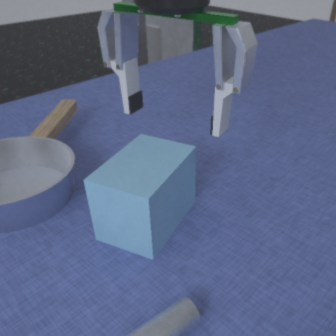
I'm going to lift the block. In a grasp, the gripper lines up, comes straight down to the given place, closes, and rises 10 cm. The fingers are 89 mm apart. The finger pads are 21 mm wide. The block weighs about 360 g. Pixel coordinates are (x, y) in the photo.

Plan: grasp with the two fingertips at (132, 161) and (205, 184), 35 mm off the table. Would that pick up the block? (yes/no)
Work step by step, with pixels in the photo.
Way in: clear.
The fingers overlap it by 34 mm from their tips.
Width at the pads: 62 mm
Once gripped, the pads press on it head-on.
Weight: about 360 g
Center of mass: (146, 192), 42 mm horizontally from the middle of where it's gripped
The pads can hold that.
Answer: yes
